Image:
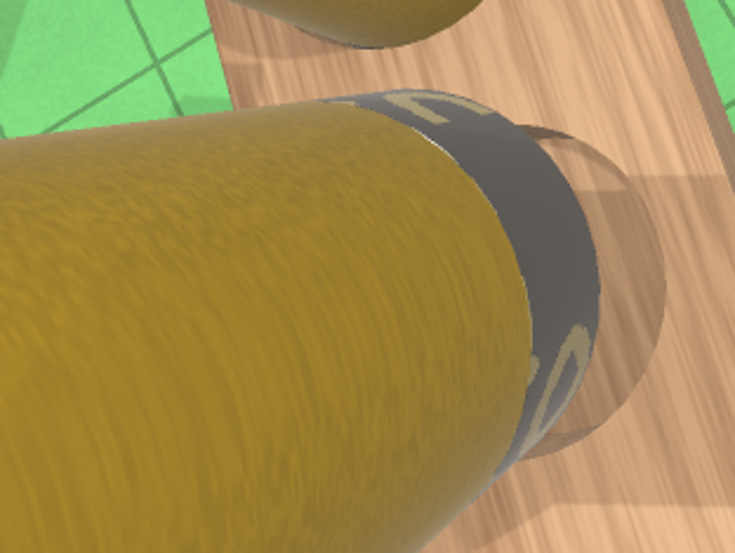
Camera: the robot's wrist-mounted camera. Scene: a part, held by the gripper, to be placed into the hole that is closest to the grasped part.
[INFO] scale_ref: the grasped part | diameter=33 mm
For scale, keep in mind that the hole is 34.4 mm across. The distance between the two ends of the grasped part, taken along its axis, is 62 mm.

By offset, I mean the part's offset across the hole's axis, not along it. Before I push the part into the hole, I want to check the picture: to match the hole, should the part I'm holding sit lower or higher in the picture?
lower
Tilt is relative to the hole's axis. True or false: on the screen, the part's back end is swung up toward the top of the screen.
False
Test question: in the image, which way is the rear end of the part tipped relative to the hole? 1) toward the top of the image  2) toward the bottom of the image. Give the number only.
2
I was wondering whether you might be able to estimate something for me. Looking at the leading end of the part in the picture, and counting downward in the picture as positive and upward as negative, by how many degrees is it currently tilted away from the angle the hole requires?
-10.5°
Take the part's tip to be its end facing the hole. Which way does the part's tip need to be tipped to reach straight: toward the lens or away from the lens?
Away from the lens, by 7.1°.
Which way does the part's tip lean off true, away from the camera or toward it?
Toward
